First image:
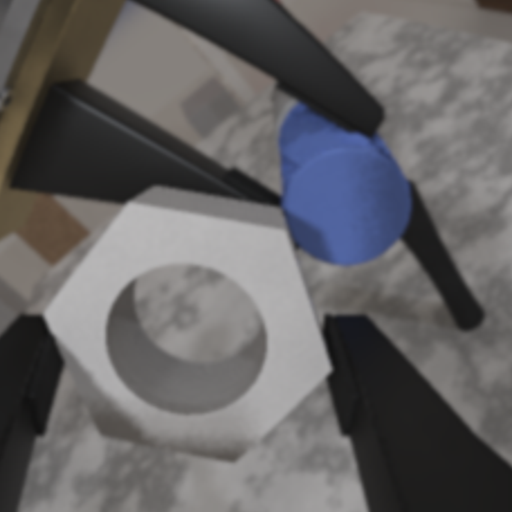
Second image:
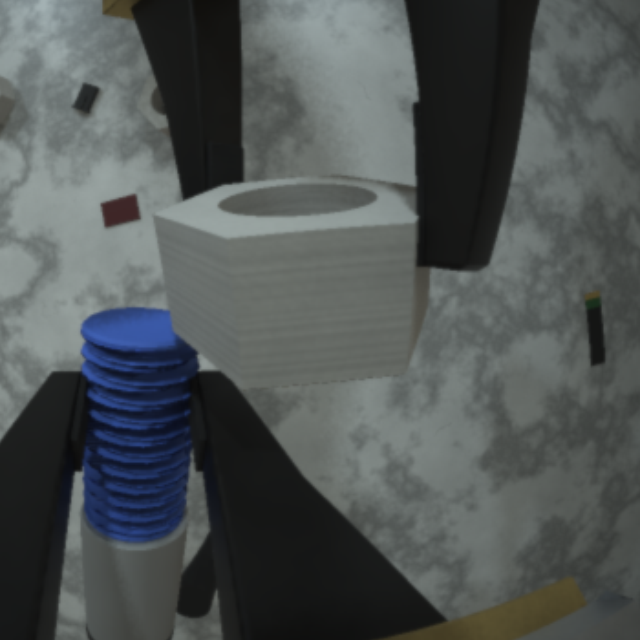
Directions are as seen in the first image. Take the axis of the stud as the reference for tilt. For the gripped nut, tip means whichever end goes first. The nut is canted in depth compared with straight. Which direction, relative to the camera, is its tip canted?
Away from the camera
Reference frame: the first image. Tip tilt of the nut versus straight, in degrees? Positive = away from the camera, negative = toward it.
+14°
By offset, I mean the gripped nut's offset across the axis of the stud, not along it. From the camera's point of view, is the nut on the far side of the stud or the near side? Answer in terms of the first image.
The far side
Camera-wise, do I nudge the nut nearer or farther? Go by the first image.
nearer
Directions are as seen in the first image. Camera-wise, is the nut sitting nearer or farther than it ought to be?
farther
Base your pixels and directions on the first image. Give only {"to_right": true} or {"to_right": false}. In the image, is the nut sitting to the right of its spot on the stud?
{"to_right": false}
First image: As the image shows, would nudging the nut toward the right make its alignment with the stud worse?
No
